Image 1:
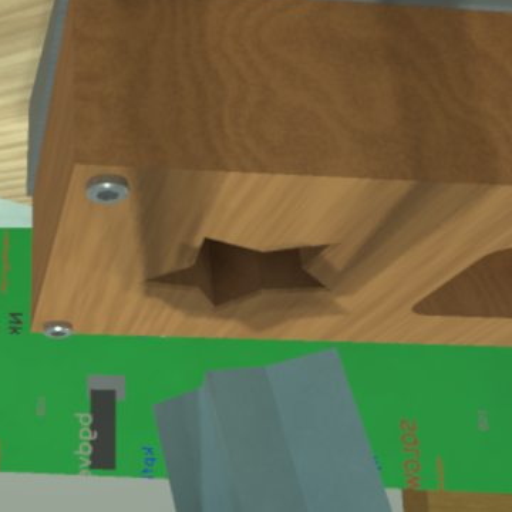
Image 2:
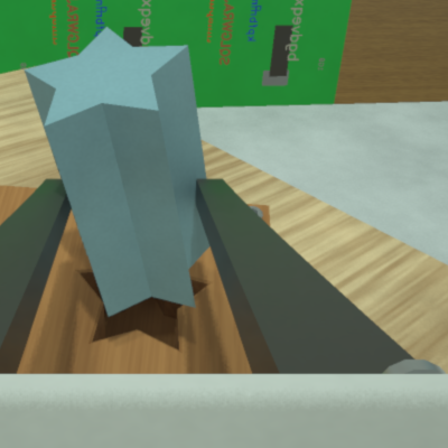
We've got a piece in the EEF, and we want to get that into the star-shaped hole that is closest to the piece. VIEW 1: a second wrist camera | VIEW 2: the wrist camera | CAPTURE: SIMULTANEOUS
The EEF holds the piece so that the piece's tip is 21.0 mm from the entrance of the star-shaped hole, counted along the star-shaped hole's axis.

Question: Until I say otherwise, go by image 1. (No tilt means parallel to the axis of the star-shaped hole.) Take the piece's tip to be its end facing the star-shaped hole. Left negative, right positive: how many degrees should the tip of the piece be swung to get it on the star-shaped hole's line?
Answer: 9°
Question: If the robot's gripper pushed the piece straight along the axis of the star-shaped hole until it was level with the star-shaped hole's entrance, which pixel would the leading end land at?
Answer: [237, 263]
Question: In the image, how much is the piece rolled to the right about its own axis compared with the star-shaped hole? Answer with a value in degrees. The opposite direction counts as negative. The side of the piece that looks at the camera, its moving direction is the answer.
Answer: -6
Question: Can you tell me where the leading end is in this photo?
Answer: [252, 380]
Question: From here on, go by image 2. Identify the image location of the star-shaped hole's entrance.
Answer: [141, 294]
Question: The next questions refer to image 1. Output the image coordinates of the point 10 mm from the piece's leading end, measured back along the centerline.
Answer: [270, 442]
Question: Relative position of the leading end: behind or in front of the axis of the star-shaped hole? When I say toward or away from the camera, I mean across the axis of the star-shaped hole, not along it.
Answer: In front
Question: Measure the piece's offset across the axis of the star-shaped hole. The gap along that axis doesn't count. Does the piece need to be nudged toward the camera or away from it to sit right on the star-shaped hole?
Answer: Away from it
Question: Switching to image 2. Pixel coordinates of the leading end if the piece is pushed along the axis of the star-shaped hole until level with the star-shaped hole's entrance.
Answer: [149, 312]
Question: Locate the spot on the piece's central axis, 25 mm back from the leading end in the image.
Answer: [133, 194]
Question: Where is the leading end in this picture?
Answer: [150, 264]
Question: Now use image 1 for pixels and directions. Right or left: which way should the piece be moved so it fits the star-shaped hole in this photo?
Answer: right
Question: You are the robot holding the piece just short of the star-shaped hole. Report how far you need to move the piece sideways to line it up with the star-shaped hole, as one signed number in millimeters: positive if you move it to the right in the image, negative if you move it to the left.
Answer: +0.8 mm
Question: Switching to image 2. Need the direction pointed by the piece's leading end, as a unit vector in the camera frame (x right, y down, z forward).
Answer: [0.17, 0.75, 0.64]
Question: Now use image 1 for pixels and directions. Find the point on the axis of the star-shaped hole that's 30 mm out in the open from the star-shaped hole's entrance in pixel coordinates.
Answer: [265, 444]
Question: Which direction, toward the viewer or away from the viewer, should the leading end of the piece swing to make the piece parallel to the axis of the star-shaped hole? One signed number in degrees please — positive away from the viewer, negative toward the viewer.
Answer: 3
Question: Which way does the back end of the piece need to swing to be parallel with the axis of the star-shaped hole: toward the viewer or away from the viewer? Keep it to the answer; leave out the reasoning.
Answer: Toward
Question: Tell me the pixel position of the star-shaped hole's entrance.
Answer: [243, 275]
